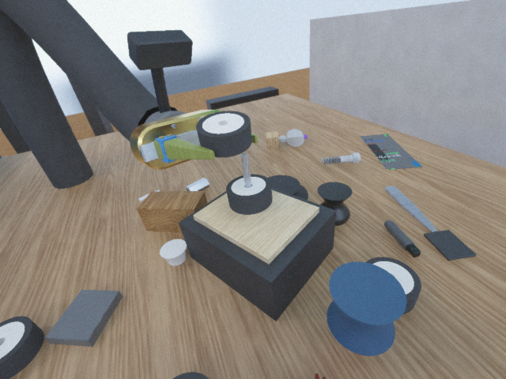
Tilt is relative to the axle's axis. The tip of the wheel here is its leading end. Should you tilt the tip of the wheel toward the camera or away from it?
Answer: toward

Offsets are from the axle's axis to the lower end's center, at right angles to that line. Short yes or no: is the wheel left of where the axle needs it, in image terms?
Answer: Yes
